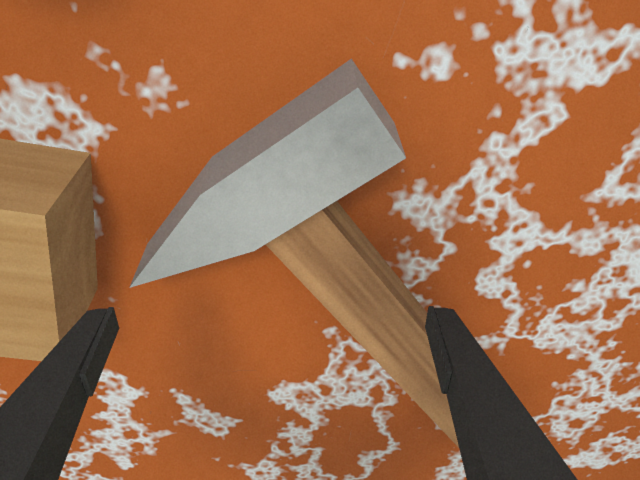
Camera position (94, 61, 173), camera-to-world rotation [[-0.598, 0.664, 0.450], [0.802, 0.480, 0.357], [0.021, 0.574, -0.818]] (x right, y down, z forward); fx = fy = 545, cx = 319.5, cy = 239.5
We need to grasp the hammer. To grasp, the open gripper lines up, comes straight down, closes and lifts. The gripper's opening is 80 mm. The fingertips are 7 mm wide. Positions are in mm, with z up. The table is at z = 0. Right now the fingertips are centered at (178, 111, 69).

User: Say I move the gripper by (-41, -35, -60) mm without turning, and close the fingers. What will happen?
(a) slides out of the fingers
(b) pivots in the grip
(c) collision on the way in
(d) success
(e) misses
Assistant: e

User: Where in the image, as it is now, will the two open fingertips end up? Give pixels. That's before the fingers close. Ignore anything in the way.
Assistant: (124, 37) and (398, 39)

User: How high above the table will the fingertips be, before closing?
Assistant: 8 mm

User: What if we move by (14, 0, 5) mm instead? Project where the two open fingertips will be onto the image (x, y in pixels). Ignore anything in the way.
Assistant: (88, 361) and (393, 360)
